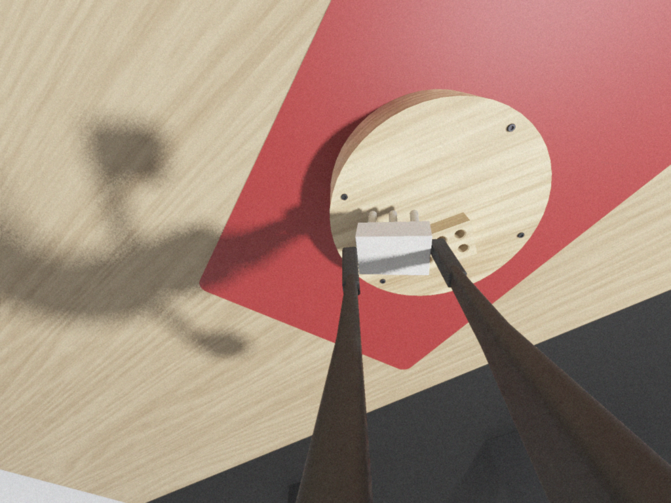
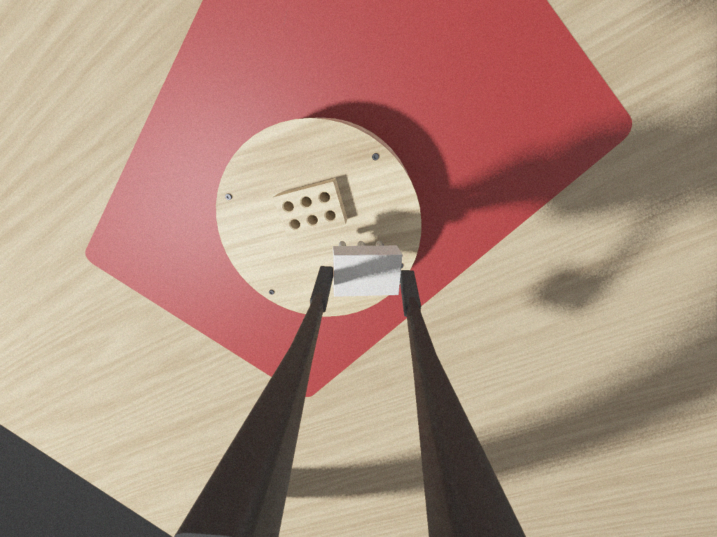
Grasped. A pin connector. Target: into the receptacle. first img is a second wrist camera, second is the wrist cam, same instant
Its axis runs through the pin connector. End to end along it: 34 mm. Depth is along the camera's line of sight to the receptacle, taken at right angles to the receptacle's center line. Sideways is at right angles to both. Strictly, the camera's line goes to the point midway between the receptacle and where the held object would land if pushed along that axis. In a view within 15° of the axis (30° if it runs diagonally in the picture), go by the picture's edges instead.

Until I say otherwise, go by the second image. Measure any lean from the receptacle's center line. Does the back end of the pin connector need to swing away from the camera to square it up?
Yes
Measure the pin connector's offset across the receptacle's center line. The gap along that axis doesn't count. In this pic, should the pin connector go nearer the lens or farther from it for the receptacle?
Nearer
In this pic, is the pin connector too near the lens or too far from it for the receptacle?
Too far
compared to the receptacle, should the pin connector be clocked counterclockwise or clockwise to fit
counterclockwise
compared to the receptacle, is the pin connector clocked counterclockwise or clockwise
clockwise
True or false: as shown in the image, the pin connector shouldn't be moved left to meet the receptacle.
False
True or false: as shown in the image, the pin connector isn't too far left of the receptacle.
True
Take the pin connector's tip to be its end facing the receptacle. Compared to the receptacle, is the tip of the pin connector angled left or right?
Left.
